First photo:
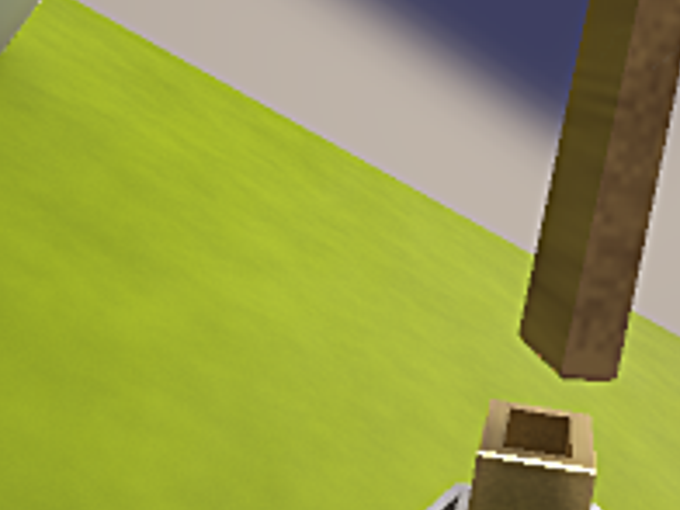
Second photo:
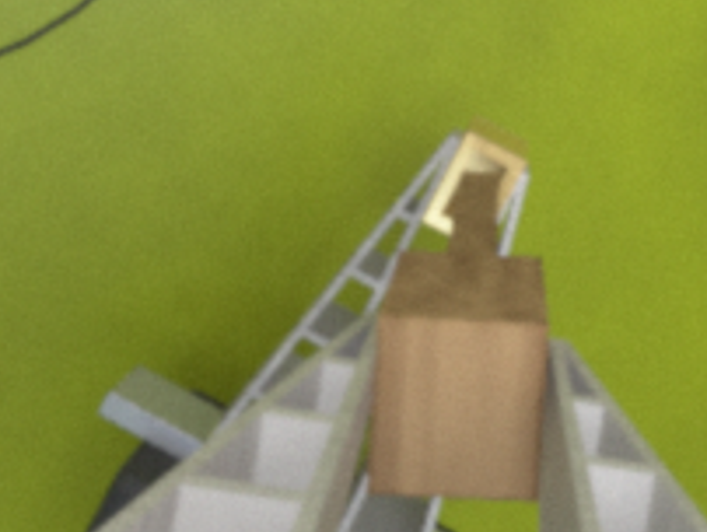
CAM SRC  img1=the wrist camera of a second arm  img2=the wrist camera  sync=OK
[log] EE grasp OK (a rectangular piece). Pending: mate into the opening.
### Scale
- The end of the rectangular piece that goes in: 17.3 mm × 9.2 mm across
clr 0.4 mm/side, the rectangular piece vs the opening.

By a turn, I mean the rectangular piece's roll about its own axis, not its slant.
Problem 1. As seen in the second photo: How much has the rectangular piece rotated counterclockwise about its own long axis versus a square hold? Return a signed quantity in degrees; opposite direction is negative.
6
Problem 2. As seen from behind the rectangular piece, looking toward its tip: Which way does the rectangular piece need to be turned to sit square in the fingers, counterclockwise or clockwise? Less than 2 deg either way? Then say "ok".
clockwise
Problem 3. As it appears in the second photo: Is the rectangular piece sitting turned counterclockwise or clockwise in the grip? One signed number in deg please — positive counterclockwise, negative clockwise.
6
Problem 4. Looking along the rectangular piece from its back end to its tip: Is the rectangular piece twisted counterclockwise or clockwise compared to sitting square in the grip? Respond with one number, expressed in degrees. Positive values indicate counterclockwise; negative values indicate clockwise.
6
